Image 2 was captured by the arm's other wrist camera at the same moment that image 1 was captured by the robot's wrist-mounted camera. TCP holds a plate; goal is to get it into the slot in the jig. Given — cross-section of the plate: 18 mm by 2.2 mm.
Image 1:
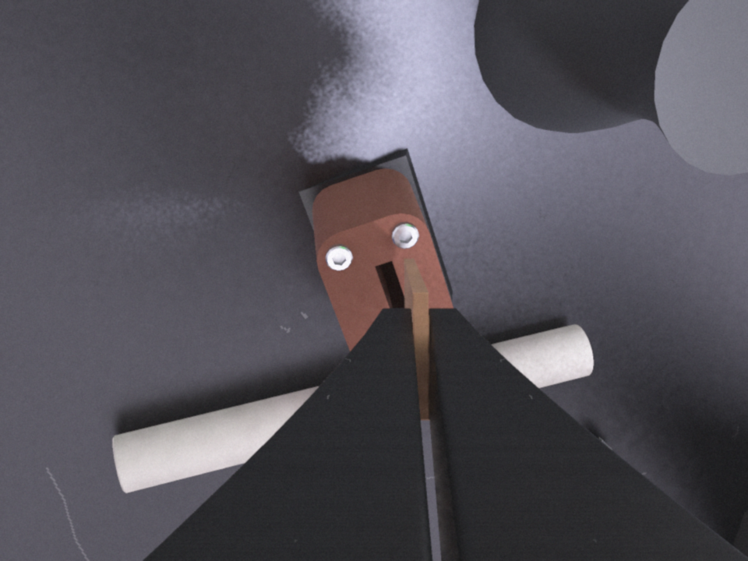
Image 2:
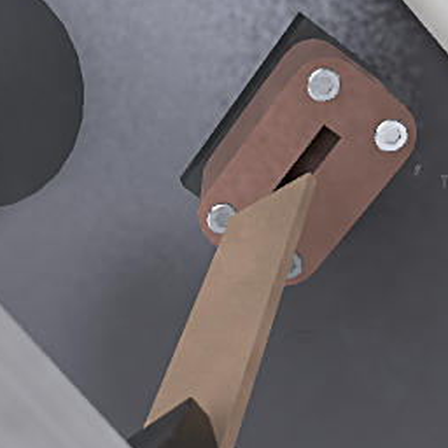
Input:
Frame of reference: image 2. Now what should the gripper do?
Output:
Tilt the plate's rear end 12° to the right and 17° toward the top of the picture, pivoting on its tip. Twist it 18° anticlockwise, as seen from its rear end. Move the plate 5.4 mm to the right and 2.2 mm toward the top of the picture. Then guide it straight in.
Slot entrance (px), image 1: x=396, y=299
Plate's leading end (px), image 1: x=409, y=299
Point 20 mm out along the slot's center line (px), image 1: x=406, y=341
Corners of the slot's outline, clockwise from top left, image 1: x=374, y=266, x=392, y=260, x=416, y=332, x=400, y=337
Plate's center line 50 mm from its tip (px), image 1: x=416, y=331
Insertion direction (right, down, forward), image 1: [-0.09, -0.42, 0.90]
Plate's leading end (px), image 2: x=272, y=198
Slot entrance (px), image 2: x=299, y=174
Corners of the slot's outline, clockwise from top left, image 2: x=323, y=124, x=341, y=137, x=275, y=221, x=258, y=209
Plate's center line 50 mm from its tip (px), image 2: x=208, y=373
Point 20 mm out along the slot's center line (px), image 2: x=307, y=200
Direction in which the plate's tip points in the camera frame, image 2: [0.29, -0.65, 0.71]
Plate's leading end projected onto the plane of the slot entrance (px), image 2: x=270, y=184
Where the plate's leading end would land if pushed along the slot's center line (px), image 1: x=403, y=278
